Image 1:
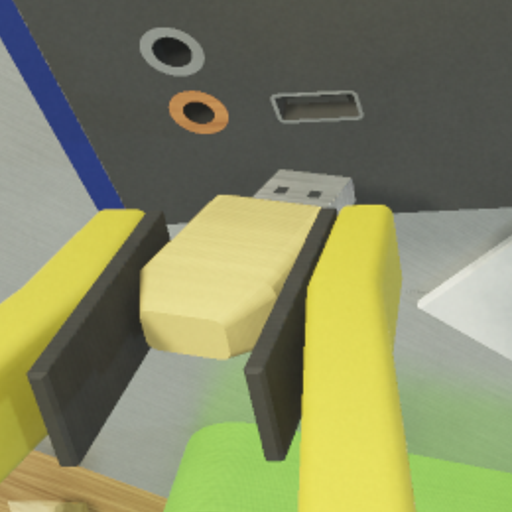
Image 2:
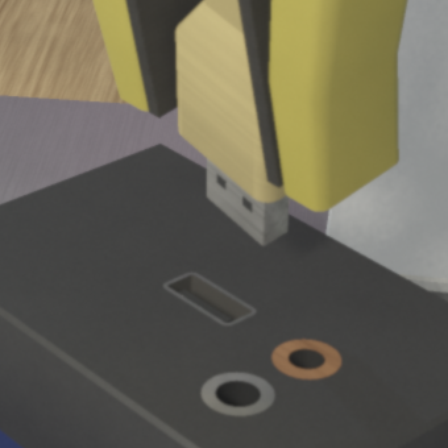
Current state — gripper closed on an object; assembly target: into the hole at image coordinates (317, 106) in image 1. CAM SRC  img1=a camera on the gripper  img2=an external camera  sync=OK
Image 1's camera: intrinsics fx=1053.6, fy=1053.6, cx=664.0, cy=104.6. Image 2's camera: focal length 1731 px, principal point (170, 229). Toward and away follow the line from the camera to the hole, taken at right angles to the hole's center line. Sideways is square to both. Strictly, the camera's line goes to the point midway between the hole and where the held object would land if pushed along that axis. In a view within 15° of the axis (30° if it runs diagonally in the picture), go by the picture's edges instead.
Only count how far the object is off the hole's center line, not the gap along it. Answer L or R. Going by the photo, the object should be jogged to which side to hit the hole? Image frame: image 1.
L

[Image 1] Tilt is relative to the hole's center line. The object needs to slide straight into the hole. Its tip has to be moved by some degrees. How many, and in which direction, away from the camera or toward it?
7 degrees, toward the camera.

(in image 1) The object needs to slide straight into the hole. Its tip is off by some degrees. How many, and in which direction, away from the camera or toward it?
7 degrees, away from the camera.

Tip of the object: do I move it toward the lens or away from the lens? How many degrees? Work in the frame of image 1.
Toward the lens, 7°

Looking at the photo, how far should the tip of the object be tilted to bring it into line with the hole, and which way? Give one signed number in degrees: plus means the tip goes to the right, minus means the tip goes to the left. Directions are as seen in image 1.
-16°

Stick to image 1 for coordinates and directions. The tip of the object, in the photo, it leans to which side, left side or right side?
right

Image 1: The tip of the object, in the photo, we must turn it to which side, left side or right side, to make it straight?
left

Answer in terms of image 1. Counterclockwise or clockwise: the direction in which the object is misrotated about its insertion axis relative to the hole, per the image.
clockwise

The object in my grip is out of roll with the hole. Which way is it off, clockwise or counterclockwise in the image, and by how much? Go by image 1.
Clockwise, by 2°.

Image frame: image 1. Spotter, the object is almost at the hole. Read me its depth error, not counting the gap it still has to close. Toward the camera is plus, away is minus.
-5.9 mm

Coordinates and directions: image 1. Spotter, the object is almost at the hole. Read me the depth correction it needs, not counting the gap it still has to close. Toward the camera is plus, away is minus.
+5.9 mm

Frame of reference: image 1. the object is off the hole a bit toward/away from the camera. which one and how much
away, 5.9 mm
